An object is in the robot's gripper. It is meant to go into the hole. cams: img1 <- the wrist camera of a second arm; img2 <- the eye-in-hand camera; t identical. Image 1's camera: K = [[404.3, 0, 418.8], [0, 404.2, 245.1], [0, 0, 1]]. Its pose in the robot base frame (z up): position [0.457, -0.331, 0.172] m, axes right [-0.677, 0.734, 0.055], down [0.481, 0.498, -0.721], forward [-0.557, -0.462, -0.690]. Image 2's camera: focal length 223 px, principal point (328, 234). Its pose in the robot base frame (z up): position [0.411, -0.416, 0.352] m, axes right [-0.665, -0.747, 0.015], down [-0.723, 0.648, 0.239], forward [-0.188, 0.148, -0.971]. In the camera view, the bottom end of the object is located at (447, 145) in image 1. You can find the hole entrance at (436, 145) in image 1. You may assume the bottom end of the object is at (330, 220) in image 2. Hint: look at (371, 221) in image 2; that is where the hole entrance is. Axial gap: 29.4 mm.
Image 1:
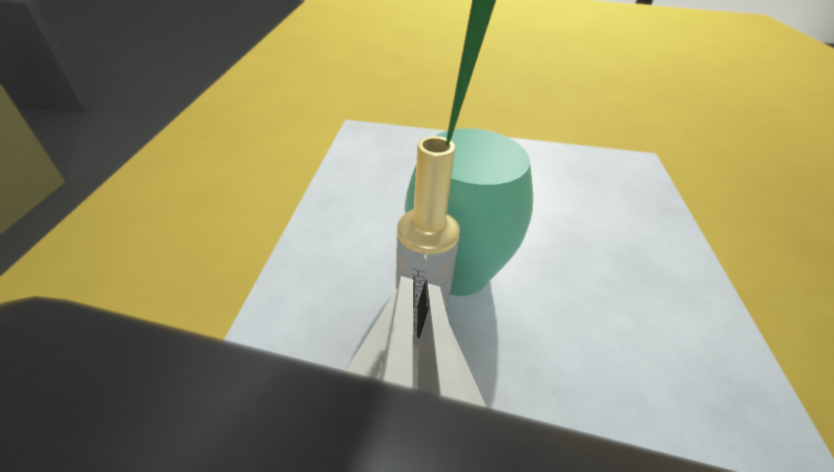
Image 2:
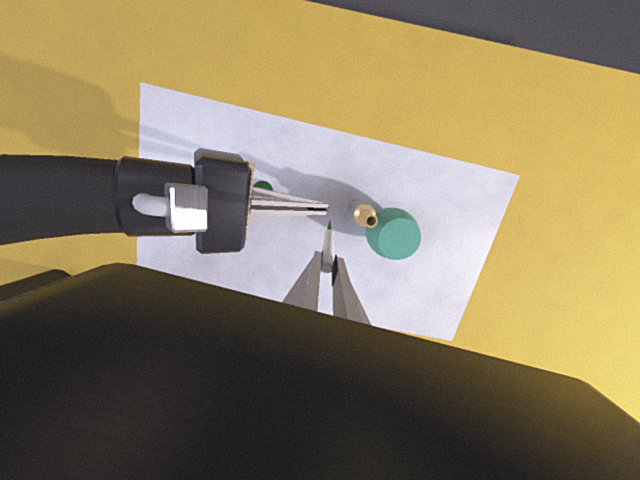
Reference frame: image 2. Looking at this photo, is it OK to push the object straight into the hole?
Not yet. Swing the object's back end 3° right and 6° up in the image, pivoting on its leading end. Move the object 50.8 mm right and 6.0 mm down in the image. Then slide it straight in.
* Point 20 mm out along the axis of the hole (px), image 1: (440, 99)
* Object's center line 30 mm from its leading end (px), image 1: (476, 31)
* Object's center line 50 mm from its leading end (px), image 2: (328, 237)
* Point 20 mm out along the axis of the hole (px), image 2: (374, 224)
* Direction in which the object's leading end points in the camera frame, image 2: [0.03, -0.35, 0.94]
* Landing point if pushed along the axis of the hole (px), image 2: (329, 216)
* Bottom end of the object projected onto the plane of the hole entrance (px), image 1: (438, 224)
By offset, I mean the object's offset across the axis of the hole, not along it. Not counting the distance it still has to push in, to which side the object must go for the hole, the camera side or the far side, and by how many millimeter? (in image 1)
To the far side, 51.1 mm.
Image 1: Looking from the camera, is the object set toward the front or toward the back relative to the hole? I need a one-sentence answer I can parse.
It is set toward the front.
